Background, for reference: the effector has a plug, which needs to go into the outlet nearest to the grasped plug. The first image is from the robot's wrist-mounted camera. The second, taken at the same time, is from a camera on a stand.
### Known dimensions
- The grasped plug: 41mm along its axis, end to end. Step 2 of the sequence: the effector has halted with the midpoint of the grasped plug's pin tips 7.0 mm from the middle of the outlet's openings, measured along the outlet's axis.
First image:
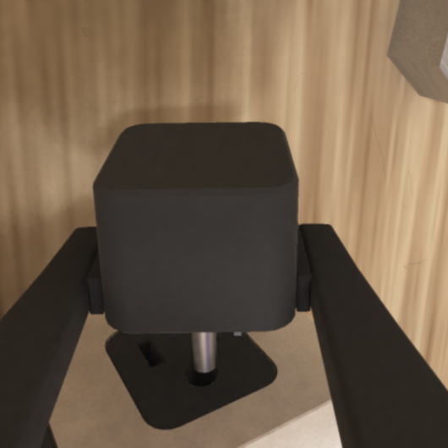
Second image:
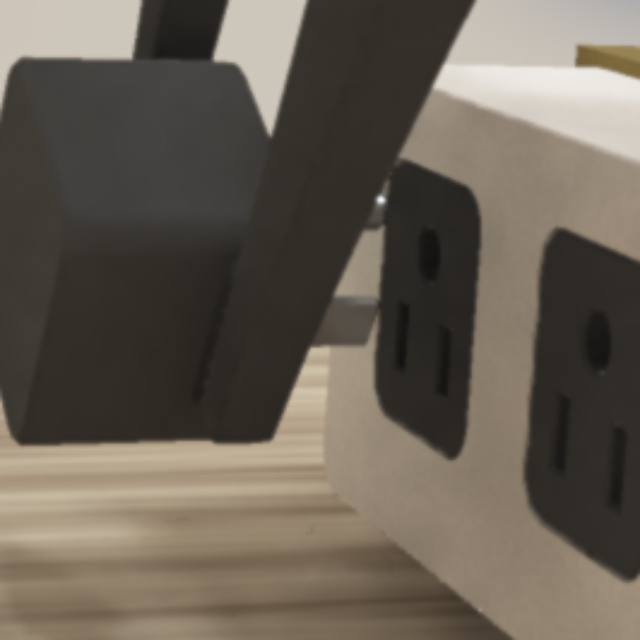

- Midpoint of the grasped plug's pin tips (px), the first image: [205, 344]
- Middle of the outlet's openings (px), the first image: [188, 356]
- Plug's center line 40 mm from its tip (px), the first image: [199, 154]
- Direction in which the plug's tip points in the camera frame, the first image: [0.01, 0.95, 0.31]
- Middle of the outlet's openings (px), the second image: [424, 305]
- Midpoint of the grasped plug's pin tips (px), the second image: [368, 249]
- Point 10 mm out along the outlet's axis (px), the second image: [342, 306]
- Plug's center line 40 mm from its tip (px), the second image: [19, 250]
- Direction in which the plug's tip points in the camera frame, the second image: [0.93, 0.02, 0.37]
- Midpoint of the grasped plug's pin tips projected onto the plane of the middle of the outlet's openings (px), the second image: [425, 249]
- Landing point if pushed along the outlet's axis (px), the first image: [206, 373]
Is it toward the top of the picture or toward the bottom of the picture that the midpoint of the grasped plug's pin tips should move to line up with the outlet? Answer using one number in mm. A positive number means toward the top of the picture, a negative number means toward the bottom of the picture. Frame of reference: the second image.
-6.4
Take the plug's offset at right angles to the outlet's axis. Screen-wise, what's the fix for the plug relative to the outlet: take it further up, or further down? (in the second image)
Take it further down on the screen.
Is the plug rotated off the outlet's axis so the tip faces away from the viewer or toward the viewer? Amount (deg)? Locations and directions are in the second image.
0 degrees
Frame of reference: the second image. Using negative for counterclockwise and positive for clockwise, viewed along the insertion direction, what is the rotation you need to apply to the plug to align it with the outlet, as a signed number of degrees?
-30°
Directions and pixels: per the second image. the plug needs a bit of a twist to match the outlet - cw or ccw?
ccw
